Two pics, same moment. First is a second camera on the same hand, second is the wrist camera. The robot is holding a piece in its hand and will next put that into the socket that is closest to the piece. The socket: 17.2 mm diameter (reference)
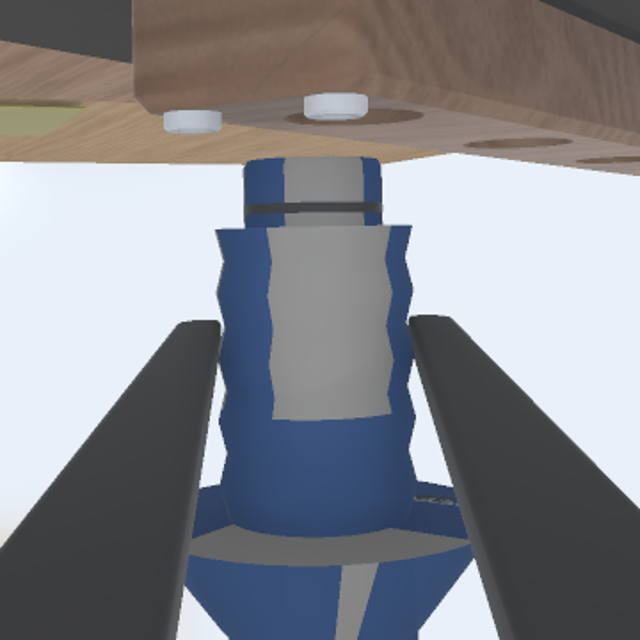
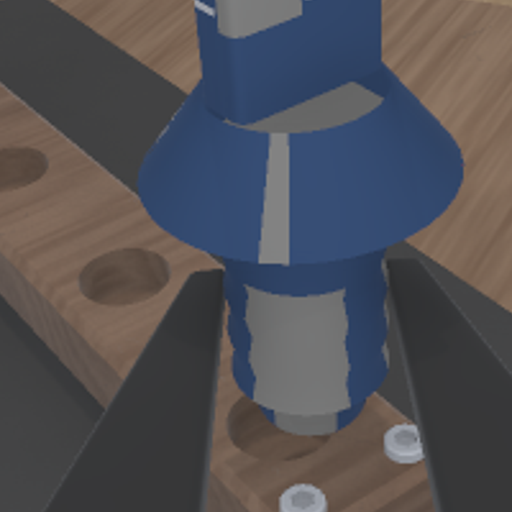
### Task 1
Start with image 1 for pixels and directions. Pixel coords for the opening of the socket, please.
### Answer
(353, 117)

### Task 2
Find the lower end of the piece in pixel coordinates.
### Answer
(312, 161)

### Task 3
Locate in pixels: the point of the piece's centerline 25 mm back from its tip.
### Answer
(316, 369)

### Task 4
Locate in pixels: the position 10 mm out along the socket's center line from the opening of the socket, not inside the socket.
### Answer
(355, 200)

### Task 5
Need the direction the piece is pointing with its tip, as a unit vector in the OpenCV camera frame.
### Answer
[-0.02, -1.00, 0.00]

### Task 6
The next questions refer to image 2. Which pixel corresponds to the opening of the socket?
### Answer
(280, 420)

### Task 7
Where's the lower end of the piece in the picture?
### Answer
(312, 399)

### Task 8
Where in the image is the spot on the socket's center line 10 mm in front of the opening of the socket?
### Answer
(276, 373)

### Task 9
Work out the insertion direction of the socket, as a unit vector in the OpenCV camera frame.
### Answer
[0.08, 0.80, 0.60]

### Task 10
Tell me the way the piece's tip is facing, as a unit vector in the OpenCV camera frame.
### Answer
[0.08, 0.80, 0.59]

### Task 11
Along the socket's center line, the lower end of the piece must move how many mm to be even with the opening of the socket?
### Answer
5.2 mm

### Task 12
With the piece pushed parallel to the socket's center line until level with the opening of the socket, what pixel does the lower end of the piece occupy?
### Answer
(313, 423)

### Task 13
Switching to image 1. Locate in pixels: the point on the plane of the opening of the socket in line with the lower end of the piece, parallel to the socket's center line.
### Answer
(311, 117)

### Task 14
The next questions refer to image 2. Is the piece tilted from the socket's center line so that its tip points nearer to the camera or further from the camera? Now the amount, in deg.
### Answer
0 deg

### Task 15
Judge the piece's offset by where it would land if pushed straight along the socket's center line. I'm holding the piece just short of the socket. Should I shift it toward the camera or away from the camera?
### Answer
I should shift it away from the camera.

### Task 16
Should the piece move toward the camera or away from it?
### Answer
away

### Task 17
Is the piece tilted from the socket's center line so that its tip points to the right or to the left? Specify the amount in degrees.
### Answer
0 deg

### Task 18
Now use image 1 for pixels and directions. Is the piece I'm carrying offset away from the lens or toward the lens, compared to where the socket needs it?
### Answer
It's offset toward the lens.

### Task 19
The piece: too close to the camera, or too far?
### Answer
Too close
